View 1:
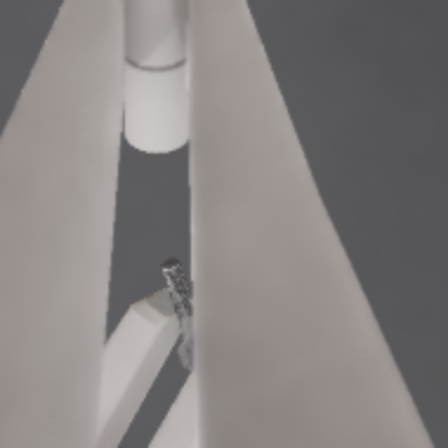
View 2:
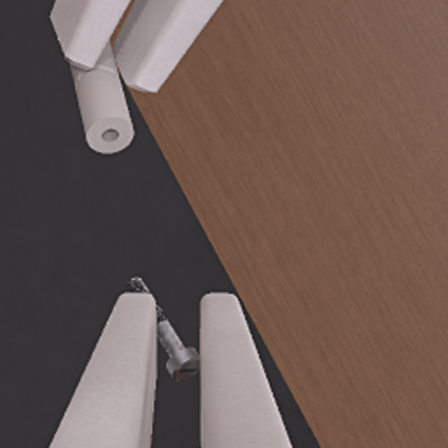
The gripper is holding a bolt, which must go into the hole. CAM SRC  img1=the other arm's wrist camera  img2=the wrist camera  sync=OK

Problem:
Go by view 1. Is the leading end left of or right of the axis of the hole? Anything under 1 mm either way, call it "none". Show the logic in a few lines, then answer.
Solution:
Leading end at x=170, y=263, hole at x=157, y=132
Gap along the axis ≈ 30.4 mm
Pushed straight in, it lands at x=170, y=108
Its miss has a component of 13.1 px right
Scale that way ≈ 7.19 px/mm
Offset = 13.1 / 7.19 = 1.8 mm
Final answer: Right
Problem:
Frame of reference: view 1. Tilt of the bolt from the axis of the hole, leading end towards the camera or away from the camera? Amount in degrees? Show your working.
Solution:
Leading end at x=170, y=263
10 mm back along its center line: x=184, y=312
If it were straight, that would be at x=170, y=307
The difference has a component of 6.9 px towards the camera
At about 4.68 px/mm, that's 6.9 / 4.68 = 1.5 mm
Its back end leans asin(1.5 / 10) = 9° that way, so its leading end points away from the camera
Final answer: Away, 9°
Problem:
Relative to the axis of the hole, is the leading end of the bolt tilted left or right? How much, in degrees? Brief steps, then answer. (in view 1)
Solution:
Leading end at x=170, y=263
10 mm back along its center line: x=184, y=312
If it were straight, that would be at x=170, y=307
The difference has a component of 14.0 px right
At about 6.19 px/mm, that's 14.0 / 6.19 = 2.3 mm
Its back end leans asin(2.3 / 10) = 13° that way, so its leading end points left
Final answer: Left, 13°
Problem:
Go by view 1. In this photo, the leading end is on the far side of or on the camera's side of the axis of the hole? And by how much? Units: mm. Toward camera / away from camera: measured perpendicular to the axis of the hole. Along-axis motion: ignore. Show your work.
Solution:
View 1: leading end at x=170, y=263, hole at x=157, y=132
View 2: leading end at x=134, y=282, hole at x=110, y=135
Let g be the gap along the axis, d the offset away from view 1's camera, and s the offset to the right in view 1
s ≈ 1.8 mm
In view 1 it looks 20.6 mm out along the axis: 0.79 g - 0.62 d = 20.6
In view 2 it looks 24.8 mm out along the axis: 0.7 g + 0.55 d + 0.47 s = 24.8
Solving: g = 30.1 mm, d = 5.2 mm
Final answer: Far side, 5.2 mm
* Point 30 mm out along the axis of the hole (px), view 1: x=159, y=286
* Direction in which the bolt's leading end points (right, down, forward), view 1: [-0.23, -0.88, -0.43]
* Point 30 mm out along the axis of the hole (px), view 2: x=140, y=260
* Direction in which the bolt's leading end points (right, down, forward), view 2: [-0.48, -0.76, 0.43]
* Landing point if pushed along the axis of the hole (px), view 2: x=104, y=157
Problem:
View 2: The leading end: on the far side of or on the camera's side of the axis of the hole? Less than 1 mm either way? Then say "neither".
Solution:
Far side
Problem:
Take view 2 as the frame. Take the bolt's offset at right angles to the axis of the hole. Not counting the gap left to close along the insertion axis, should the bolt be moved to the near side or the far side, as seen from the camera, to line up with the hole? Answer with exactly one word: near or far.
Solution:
near
